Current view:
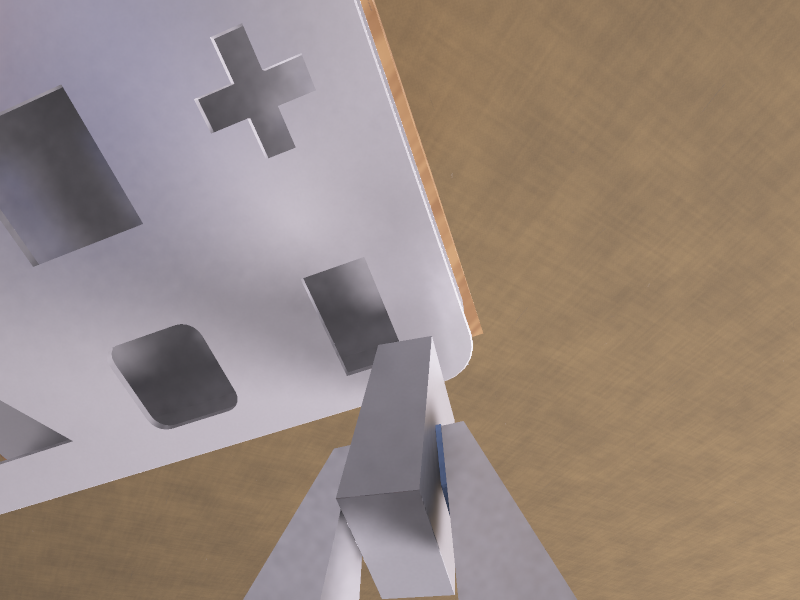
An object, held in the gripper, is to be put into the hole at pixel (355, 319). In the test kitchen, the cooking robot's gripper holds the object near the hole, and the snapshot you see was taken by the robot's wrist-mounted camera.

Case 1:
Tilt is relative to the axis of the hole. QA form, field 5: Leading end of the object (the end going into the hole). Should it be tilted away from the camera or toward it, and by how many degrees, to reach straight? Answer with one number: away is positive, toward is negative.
5.3°
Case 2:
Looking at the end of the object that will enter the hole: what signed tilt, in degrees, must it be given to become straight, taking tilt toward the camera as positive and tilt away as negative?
-5.3°
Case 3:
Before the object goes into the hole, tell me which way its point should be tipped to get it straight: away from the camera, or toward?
Away
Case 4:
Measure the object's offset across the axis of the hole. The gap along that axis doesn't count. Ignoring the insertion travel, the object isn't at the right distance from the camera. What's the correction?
Bring it closer to the camera.
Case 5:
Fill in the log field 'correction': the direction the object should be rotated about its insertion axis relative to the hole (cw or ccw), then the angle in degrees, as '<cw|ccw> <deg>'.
ccw 5.8
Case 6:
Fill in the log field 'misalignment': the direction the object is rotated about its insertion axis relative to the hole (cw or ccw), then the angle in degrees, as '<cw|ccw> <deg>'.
cw 5.8
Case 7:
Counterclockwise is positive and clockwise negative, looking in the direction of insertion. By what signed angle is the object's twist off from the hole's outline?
-5.8°
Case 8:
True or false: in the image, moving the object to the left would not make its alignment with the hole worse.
True
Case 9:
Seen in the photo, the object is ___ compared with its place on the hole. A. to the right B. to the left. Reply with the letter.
A
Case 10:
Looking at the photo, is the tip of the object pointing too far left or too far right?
It's pointing too far right.
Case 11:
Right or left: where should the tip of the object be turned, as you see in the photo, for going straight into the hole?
left
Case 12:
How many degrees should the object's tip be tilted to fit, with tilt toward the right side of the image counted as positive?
-3.6°
